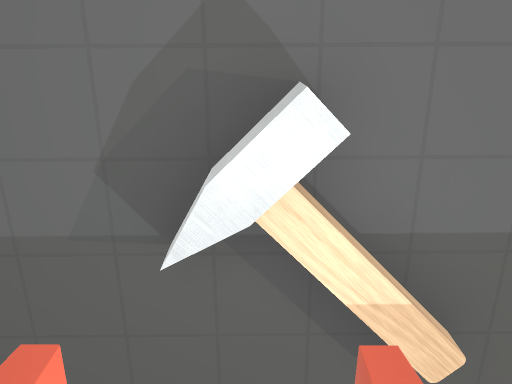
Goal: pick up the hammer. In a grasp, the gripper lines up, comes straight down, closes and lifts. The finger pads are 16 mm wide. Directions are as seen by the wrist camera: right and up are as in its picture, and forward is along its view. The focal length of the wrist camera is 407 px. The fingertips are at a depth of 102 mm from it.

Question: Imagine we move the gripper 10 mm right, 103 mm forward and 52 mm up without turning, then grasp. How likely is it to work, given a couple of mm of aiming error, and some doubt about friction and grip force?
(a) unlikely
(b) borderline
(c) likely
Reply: b

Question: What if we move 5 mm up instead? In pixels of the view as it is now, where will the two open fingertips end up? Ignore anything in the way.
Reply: (64, 352) and (356, 352)

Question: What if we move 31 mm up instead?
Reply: (64, 245) and (356, 246)

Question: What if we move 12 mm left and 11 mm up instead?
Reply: (16, 326) and (308, 327)
